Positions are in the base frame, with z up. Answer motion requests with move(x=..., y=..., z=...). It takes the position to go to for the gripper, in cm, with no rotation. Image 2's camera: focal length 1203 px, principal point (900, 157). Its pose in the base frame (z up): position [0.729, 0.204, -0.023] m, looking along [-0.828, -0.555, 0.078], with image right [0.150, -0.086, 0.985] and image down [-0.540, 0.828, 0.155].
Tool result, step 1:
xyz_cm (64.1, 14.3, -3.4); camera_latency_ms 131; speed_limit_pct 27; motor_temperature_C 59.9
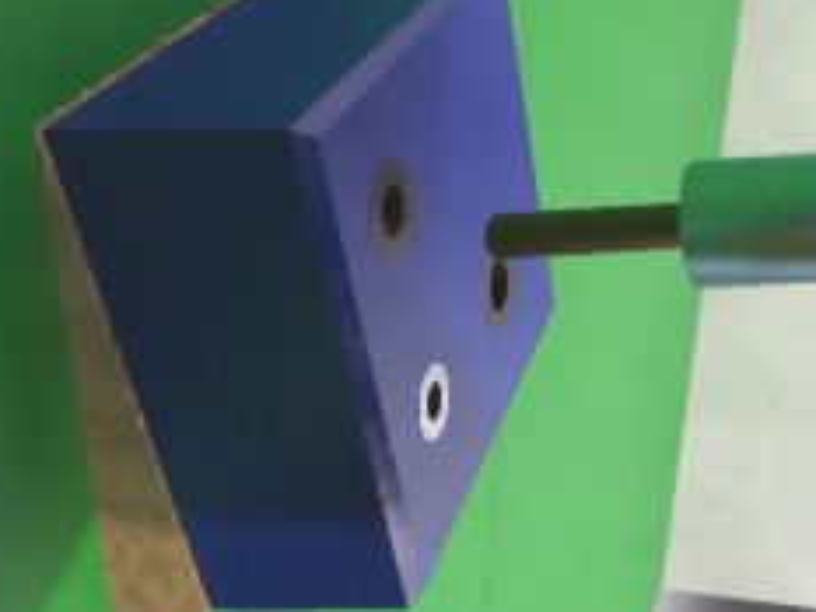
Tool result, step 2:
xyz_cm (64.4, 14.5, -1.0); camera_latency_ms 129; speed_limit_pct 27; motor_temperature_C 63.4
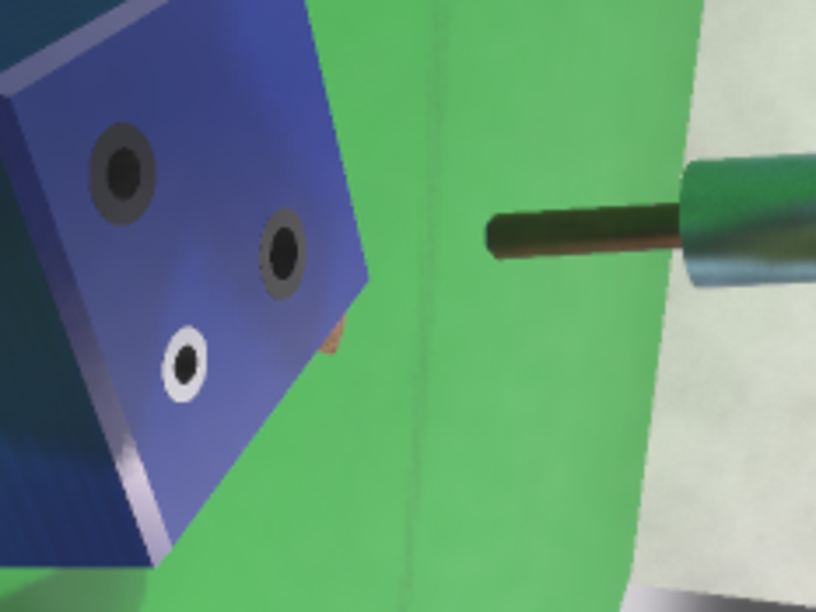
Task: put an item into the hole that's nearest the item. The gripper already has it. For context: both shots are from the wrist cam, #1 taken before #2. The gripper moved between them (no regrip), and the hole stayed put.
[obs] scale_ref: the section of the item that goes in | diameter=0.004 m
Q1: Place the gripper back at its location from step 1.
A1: move(x=64.1, y=14.3, z=-3.4)
